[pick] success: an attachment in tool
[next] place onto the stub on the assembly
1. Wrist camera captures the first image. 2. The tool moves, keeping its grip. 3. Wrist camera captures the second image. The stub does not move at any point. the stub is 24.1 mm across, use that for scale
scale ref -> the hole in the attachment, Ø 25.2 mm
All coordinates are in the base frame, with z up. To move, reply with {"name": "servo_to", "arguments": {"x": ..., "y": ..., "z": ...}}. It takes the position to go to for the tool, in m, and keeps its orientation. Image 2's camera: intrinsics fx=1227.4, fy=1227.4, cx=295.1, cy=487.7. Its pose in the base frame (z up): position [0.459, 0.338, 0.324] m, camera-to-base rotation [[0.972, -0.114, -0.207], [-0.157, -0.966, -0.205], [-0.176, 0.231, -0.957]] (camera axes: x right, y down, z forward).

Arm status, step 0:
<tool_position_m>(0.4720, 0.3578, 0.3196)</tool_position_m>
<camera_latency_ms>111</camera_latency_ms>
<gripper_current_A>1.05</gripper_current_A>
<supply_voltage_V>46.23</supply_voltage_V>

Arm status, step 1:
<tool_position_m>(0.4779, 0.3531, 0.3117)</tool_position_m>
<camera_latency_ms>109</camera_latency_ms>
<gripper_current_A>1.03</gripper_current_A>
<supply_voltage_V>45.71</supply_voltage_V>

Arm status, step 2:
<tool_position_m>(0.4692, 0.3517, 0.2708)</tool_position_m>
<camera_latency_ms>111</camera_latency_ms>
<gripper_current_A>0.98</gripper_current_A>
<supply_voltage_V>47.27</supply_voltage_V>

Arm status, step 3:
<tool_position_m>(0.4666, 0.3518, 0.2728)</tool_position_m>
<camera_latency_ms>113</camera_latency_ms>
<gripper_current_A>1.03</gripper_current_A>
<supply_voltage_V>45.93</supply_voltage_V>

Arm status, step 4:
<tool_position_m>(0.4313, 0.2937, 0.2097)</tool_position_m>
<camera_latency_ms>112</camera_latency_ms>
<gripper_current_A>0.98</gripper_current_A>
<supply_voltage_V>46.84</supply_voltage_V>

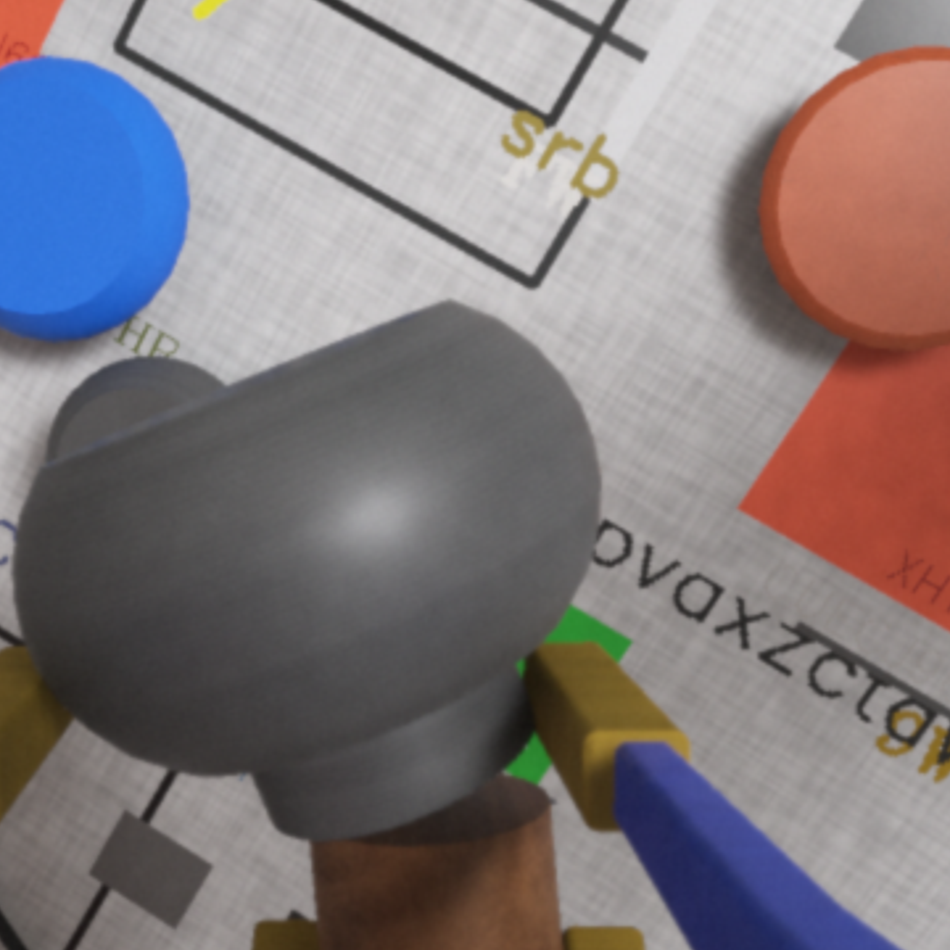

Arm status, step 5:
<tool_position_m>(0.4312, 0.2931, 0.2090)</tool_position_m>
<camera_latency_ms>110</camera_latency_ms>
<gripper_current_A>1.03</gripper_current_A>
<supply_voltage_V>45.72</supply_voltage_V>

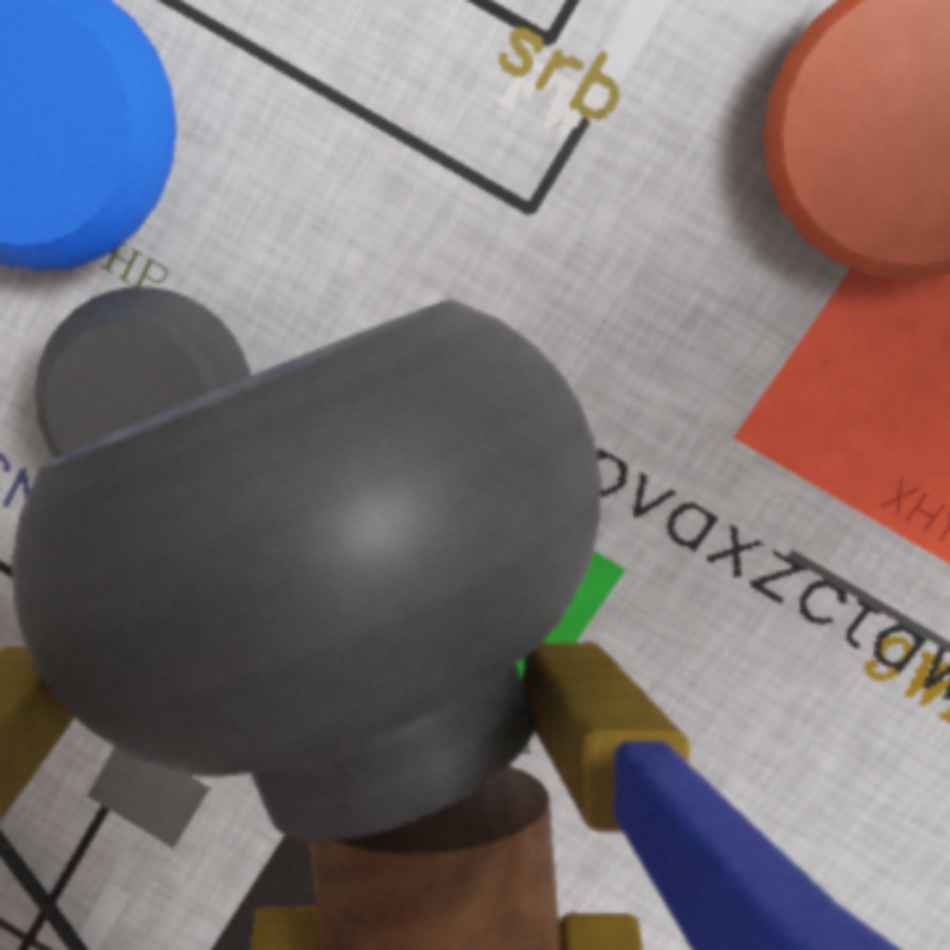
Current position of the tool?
(0.4312, 0.2931, 0.2090)
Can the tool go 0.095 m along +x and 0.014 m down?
{"name": "servo_to", "arguments": {"x": 0.5262, "y": 0.2931, "z": 0.1950}}
